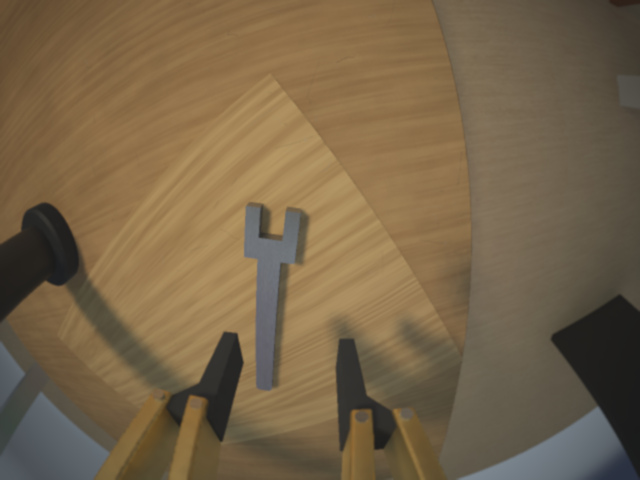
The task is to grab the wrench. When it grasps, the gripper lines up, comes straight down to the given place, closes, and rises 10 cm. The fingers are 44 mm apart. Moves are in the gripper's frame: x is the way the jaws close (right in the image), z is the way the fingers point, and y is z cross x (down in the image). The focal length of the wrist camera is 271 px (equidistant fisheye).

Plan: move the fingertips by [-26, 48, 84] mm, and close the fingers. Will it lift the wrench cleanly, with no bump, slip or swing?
Yes

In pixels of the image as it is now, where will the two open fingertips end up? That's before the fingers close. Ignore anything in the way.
[241, 311] and [294, 314]
